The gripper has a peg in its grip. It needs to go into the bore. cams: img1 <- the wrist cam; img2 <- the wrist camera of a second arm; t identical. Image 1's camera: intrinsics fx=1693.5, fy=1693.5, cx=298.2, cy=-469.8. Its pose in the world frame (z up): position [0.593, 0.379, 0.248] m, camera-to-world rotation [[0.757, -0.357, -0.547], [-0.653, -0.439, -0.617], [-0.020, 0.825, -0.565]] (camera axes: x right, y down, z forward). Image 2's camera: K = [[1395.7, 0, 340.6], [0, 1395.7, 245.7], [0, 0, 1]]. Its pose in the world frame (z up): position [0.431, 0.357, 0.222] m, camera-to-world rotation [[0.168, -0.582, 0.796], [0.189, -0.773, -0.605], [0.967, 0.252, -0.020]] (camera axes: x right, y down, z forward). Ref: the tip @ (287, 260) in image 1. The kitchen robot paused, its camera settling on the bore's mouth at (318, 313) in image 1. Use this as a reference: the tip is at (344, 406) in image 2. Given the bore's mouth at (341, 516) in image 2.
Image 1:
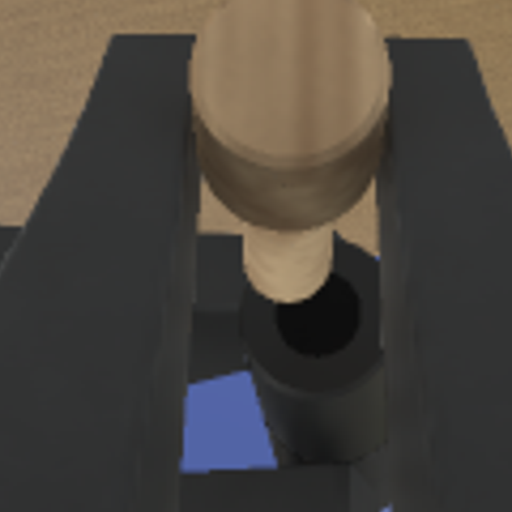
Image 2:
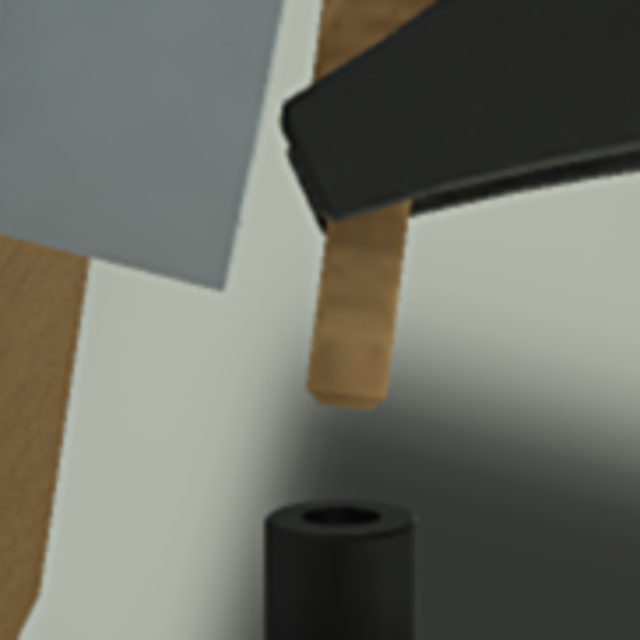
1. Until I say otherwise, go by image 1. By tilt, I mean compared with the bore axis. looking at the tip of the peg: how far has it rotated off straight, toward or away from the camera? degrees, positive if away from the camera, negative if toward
+9°
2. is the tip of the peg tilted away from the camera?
yes
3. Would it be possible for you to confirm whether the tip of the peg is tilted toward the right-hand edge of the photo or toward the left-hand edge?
It is tilted toward the left-hand edge.
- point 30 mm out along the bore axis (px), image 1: (270, 95)
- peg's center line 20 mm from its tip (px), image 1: (289, 149)
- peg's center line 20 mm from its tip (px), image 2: (377, 147)
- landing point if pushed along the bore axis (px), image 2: (344, 520)
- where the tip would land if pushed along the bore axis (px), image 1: (300, 317)
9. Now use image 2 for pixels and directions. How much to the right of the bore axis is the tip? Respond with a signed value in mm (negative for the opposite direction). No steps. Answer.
+0.2
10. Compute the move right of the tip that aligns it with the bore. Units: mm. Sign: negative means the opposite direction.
-0.2
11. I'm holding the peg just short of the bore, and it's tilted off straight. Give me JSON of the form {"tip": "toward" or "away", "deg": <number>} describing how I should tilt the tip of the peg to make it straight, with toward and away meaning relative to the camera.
{"tip": "away", "deg": 7}
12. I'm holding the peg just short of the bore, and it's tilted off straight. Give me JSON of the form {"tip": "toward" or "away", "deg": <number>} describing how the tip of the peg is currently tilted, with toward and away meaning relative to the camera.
{"tip": "toward", "deg": 7}
